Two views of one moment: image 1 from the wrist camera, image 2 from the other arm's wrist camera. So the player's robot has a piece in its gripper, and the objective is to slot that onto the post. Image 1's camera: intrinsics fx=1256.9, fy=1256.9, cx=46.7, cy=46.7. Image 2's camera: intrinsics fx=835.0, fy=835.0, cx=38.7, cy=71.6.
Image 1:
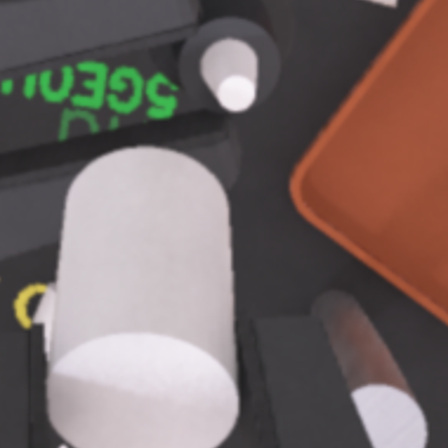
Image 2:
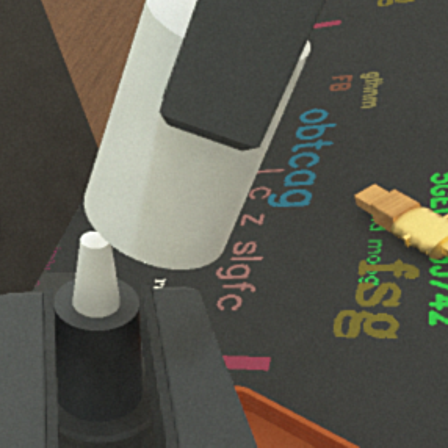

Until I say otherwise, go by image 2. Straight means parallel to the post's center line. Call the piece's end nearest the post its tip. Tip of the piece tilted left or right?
Left
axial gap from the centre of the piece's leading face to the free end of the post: 11.8 mm
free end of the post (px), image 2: [95, 239]
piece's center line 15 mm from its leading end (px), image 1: [143, 304]
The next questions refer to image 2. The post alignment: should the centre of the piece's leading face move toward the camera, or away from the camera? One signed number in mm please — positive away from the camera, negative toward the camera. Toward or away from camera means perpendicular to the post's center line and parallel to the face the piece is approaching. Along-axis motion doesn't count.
+12.5
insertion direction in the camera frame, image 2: [0.04, 0.92, 0.39]
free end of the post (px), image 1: [236, 93]
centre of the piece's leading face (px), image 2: [154, 219]
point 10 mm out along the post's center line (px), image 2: [94, 180]
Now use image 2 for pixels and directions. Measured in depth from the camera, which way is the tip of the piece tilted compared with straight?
Away from the camera
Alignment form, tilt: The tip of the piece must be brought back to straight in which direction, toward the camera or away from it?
The tip must be brought back 5° toward the camera.
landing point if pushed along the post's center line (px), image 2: [153, 295]
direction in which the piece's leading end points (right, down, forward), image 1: [0.09, -0.53, 0.84]
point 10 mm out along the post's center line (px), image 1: [243, 121]
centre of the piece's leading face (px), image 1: [146, 210]
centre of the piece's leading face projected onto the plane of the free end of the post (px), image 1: [145, 171]
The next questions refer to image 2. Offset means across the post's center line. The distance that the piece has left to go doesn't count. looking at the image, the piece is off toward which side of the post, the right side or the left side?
the right side
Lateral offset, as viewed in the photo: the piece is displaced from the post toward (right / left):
Right
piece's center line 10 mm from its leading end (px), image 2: [178, 155]
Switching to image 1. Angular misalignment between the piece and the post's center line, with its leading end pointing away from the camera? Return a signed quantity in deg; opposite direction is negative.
-16
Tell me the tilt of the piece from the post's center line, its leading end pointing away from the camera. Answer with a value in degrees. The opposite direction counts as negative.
-16
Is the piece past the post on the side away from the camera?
Yes
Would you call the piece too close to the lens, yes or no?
No
